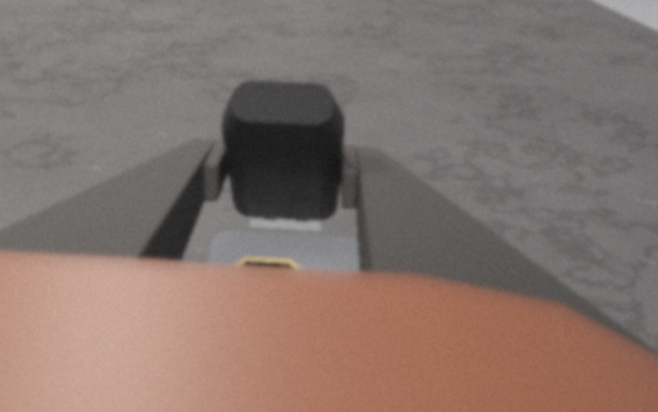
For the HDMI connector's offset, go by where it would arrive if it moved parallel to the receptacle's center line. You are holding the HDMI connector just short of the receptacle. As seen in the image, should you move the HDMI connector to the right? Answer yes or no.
No
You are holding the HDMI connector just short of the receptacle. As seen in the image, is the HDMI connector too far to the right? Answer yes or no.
Yes
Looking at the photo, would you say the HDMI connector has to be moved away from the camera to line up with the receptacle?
Yes
